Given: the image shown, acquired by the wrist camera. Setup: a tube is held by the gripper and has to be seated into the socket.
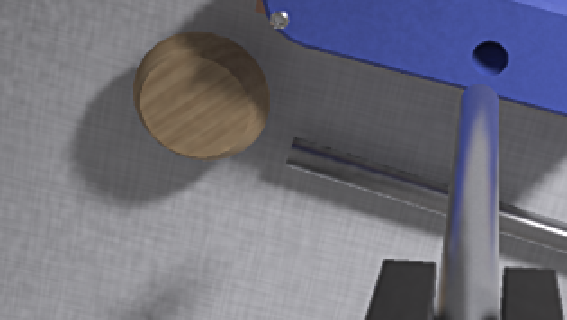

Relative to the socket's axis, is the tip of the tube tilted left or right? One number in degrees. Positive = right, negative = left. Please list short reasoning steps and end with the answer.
Tip at [479, 103]
50 mm back along its center line: [474, 179]
If it were straight, that would be at [472, 206]
The difference has a component of 1.1 px right
At about 5.92 px/mm, that's 1.1 / 5.92 = 0.2 mm
Its tail end leans asin(0.2 / 50) = 0° that way
Answer: 0
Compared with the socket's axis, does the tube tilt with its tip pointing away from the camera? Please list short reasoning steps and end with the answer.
Tip at [479, 103]
50 mm back along its center line: [474, 179]
If it were straight, that would be at [472, 206]
The difference has a component of 26.8 px towards the camera
At about 5.35 px/mm, that's 26.8 / 5.35 = 5.0 mm
Its tail end leans asin(5.0 / 50) = 6° that way, so its tip points away from the camera
Answer: Yes
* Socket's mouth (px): [490, 58]
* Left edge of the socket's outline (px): [471, 57]
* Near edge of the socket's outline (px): [491, 40]
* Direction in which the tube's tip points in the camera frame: [-0.05, -0.34, 0.94]
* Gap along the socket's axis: 28.4 mm
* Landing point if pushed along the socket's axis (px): [482, 59]
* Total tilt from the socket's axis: 6°
